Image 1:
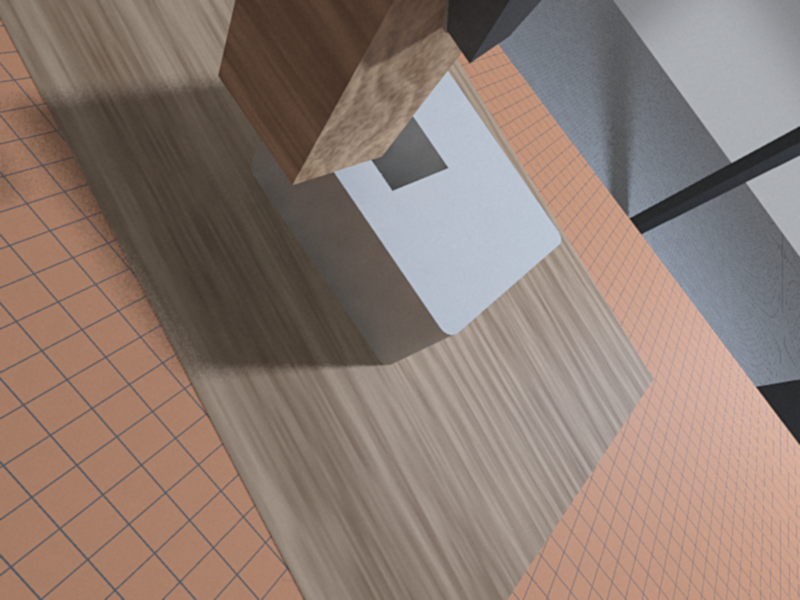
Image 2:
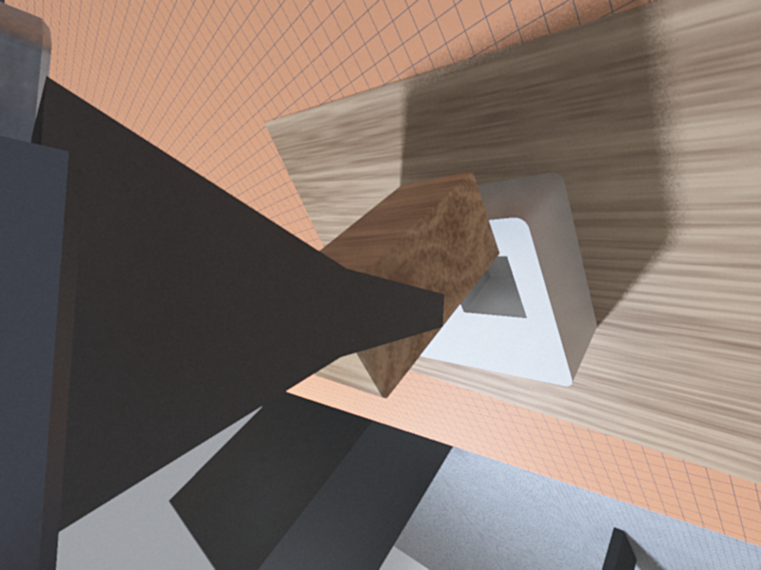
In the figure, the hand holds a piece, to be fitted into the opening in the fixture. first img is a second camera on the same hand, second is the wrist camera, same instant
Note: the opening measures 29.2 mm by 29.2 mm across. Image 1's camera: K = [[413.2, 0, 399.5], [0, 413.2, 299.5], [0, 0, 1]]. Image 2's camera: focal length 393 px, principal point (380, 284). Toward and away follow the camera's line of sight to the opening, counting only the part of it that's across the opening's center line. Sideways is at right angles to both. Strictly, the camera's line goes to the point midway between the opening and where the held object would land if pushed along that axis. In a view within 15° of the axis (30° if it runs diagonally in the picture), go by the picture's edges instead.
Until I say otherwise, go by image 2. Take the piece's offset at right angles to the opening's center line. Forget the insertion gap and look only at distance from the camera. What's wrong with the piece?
Too close to the camera.
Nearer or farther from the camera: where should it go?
farther
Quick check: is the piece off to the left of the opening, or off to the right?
It's off to the left.
